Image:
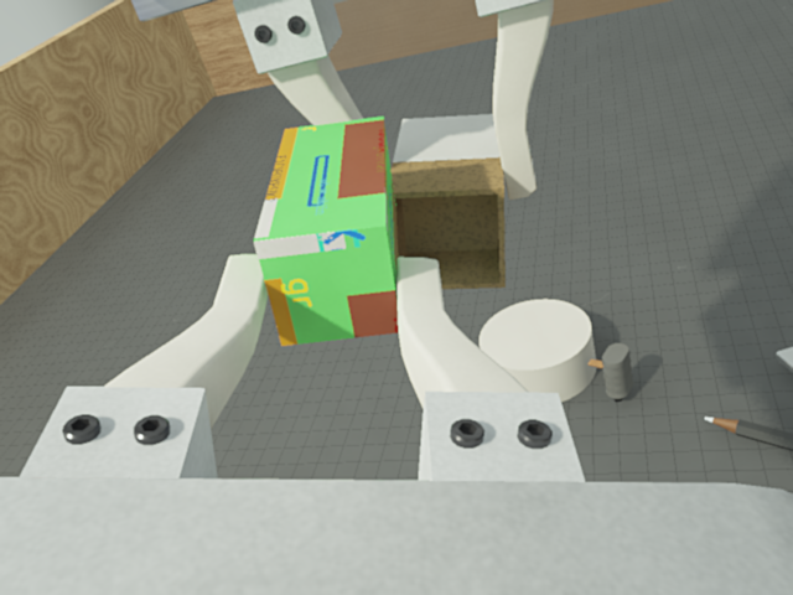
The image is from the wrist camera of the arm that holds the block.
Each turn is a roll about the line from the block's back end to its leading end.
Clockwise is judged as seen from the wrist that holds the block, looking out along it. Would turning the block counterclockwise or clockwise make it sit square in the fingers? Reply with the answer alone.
Clockwise
